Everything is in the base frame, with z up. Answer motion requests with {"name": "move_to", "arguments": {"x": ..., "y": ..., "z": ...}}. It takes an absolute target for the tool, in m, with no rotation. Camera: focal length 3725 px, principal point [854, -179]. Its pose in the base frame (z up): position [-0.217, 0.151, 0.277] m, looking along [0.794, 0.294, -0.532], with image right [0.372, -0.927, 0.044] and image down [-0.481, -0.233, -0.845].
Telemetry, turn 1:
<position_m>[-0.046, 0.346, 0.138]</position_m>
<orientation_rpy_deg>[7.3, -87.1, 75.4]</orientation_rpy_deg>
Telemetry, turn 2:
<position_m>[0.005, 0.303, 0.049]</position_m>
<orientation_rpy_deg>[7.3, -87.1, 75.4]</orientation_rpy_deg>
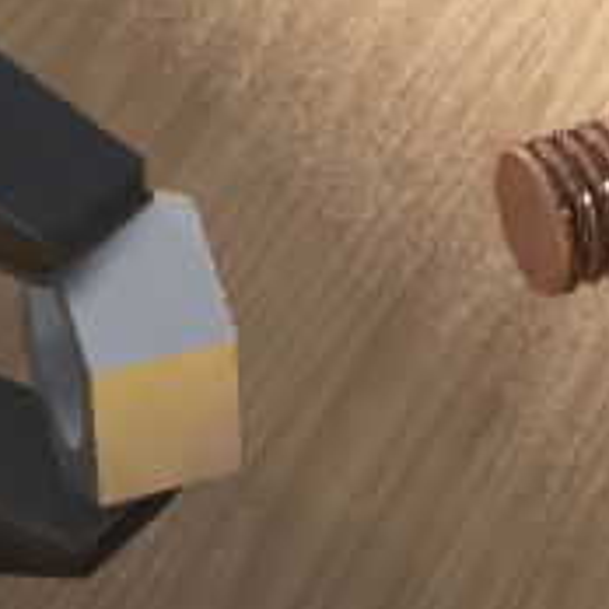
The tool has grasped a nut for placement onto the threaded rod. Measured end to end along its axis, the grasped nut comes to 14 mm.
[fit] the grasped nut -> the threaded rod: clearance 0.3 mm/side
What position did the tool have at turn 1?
[-0.046, 0.346, 0.138]
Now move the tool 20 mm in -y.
{"name": "move_to", "arguments": {"x": 0.005, "y": 0.283, "z": 0.049}}
